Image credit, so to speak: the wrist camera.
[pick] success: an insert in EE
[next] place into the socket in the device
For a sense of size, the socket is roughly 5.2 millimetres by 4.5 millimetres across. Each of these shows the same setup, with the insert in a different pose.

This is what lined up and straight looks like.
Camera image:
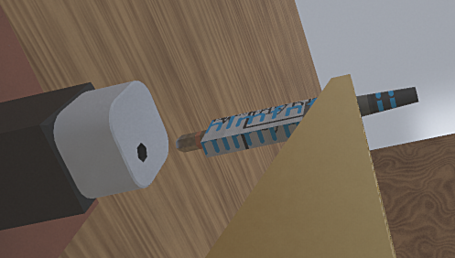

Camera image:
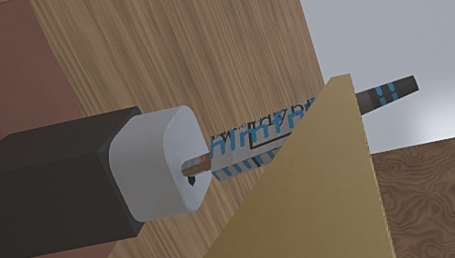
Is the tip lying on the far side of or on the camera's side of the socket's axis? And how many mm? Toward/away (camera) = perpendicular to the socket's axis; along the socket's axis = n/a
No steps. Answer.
Camera's side, 7 mm
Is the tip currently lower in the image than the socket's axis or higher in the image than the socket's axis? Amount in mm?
Higher, 2 mm
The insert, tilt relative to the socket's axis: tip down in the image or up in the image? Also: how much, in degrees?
Down, 9°
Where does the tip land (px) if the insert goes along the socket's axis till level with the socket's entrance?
[178, 172]

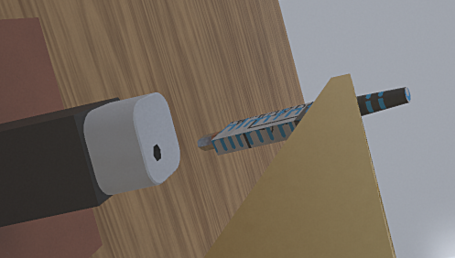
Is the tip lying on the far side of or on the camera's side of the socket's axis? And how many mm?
Camera's side, 1 mm
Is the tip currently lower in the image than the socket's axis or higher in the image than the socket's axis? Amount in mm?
0 mm
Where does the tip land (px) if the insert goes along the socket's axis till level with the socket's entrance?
[155, 153]

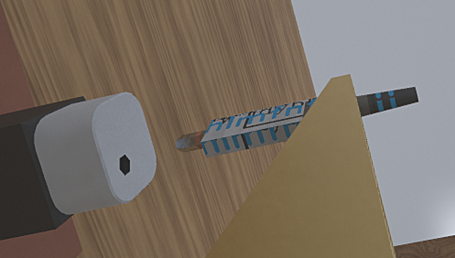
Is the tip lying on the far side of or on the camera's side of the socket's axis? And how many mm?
Far side, 7 mm
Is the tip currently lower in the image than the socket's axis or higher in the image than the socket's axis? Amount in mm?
Higher, 2 mm
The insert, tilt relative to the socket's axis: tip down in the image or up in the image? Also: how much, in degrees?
0°
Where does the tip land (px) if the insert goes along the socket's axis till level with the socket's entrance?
[139, 152]

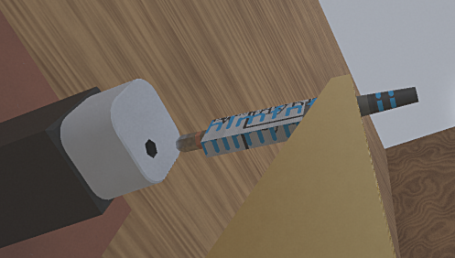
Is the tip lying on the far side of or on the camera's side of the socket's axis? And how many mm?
Far side, 1 mm
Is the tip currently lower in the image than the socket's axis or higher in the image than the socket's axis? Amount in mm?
Lower, 1 mm
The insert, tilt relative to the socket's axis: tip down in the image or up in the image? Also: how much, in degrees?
Up, 7°
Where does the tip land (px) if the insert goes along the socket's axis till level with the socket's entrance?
[154, 152]
